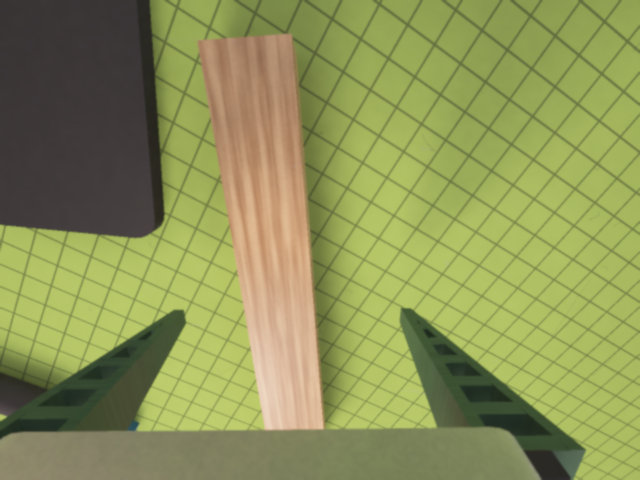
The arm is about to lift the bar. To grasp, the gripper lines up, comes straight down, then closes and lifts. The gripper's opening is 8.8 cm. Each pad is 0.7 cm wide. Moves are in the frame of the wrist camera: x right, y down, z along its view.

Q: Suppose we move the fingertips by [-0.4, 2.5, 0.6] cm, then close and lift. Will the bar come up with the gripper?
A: No.

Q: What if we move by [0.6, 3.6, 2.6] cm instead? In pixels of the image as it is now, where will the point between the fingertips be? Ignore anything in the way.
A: [310, 375]

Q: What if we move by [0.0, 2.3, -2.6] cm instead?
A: [285, 405]
